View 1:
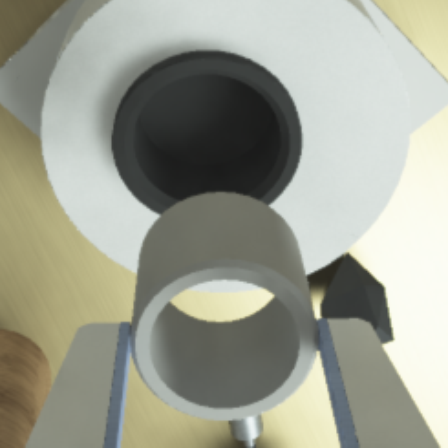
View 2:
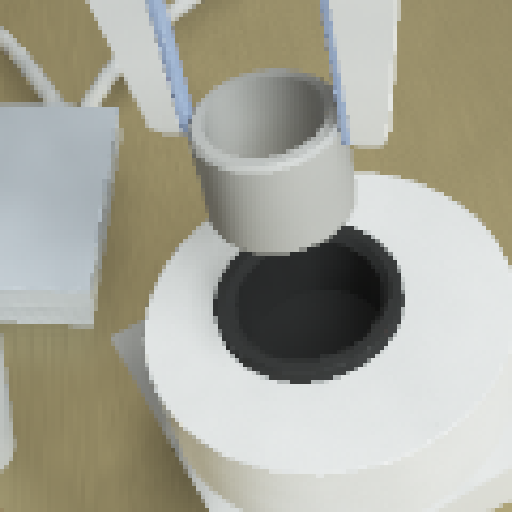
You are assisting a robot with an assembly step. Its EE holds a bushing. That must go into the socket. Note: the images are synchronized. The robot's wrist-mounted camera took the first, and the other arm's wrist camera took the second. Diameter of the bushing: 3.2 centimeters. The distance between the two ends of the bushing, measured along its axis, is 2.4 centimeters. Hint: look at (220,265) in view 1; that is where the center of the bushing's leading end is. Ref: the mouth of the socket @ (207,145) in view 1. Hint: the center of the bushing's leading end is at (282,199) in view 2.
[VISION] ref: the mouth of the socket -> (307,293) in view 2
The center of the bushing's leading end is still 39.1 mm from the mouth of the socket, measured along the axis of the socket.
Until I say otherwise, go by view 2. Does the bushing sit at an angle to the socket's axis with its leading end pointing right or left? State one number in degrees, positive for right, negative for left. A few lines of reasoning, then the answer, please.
Leading end at (282,199)
20 mm back along its center line: (267,128)
If it were straight, that would be at (265,133)
The difference has a component of 2.6 px right
At about 4.98 px/mm, that's 2.6 / 4.98 = 0.5 mm
Its rear end leans asin(0.5 / 20) = 1° that way, so its leading end points left
=> -1
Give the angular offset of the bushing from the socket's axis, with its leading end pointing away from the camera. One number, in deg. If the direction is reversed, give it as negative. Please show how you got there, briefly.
If it were straight, the bushing would be seen about 43° from end-on
It's seen about 47° from end-on
Its rear end leans 47 - 43 = 4° away from the camera, so its leading end points toward the camera
=> -4
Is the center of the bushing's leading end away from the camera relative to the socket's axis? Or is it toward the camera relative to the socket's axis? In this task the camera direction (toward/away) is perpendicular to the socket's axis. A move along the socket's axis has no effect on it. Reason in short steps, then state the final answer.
View 2: leading end at (282,199), socket at (307,293)
View 1: leading end at (220,265), socket at (207,145)
Let g be the gap along the axis, d the offset away from view 2's camera, and s the offset to the right in view 2
s ≈ -0.6 mm
In view 2 it looks 20.5 mm out along the axis: 0.63 g + 0.78 d = 20.5
In view 1 it looks 23.3 mm out along the axis: 0.48 g - 0.81 d - 0.34 s = 23.3
Solving: g = 39.1 mm, d = -5.3 mm
=> Toward
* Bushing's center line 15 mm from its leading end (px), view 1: (222,313)
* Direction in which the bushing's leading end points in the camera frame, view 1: [0.00, -0.27, 0.96]
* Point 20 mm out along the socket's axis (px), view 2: (294,239)
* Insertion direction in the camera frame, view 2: [0.22, 0.55, 0.81]
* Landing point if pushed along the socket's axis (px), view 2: (308,310)
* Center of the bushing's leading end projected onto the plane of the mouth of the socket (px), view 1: (214,163)
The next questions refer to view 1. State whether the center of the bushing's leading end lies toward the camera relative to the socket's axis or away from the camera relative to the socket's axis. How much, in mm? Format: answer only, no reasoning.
5.0 mm away
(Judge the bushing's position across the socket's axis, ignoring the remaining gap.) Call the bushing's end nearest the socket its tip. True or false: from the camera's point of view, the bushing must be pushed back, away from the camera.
False
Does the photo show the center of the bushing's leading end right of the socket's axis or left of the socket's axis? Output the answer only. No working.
Right
